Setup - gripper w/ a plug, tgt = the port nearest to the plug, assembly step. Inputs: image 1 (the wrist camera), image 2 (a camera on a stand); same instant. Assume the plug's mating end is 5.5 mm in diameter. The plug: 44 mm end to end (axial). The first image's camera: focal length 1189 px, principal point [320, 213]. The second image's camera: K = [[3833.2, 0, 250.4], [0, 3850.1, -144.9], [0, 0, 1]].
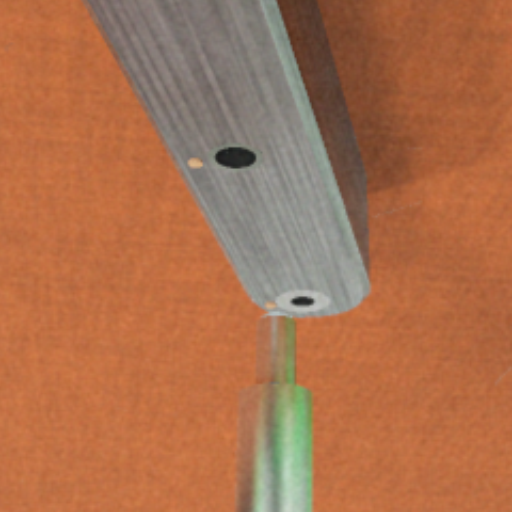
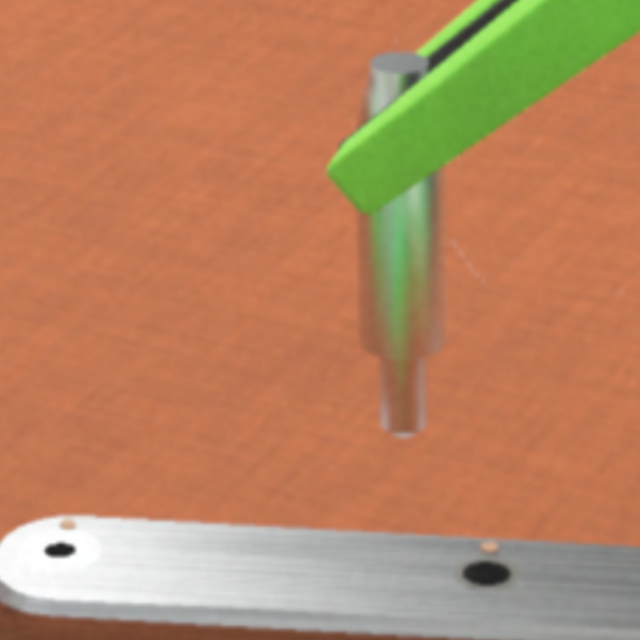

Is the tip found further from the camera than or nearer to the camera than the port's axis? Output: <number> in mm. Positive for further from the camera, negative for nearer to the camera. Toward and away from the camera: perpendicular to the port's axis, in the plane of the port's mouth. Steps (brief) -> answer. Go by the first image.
The first image: tip at [276, 317], port at [235, 157]
The second image: tip at [403, 429], port at [486, 573]
Let g be the gap along the axis, d the offset away from the first image's camera, and s the offset to the right in the first image
s ≈ 6.0 mm
In the first image it looks 21.5 mm out along the axis: 0.86 g + 0.51 d - 0.01 s = 21.5
In the second image it looks -9.6 mm across the axis (right is positive): -0.96 d - 0.28 s = -9.6
Solving: g = 20.2 mm, d = 8.2 mm
Answer: 8.2
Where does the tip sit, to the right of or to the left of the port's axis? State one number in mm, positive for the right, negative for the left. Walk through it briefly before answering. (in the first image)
Tip at [276, 317], port at [235, 157]
Gap along the axis ≈ 20.2 mm
Pushed straight in, it lands at [277, 187]
Its miss has a component of 42.3 px to the right
Scale that way ≈ 7.11 px/mm
Offset = 42.3 / 7.11 = 5.9 mm
Answer: 5.9
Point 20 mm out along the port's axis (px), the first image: [232, 290]
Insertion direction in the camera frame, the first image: [-0.01, -0.88, 0.47]
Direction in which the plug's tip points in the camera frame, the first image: [0.00, -0.89, 0.45]
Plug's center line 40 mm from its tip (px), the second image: [399, 99]
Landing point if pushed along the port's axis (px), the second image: [402, 586]
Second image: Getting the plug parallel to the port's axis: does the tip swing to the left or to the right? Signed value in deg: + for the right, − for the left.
-1
